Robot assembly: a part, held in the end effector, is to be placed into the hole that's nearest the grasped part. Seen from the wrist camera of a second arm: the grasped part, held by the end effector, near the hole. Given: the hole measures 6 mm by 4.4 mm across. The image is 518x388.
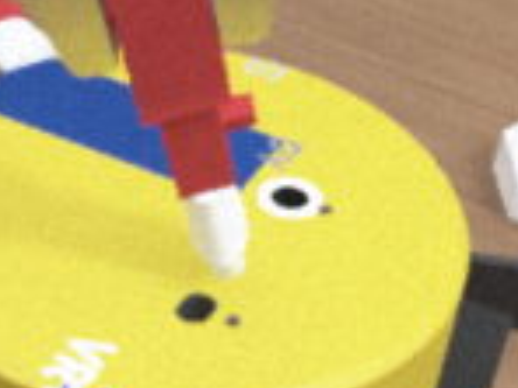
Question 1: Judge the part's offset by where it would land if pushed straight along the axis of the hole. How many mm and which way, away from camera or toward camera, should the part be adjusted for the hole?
8.6 mm toward the camera.
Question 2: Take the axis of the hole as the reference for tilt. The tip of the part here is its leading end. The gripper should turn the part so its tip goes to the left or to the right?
So the tip goes to the left.
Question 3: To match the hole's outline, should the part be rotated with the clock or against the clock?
with
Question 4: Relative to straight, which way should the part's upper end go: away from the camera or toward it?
Its upper end should go away from the camera.
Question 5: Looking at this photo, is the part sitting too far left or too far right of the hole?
It's sitting too far right.
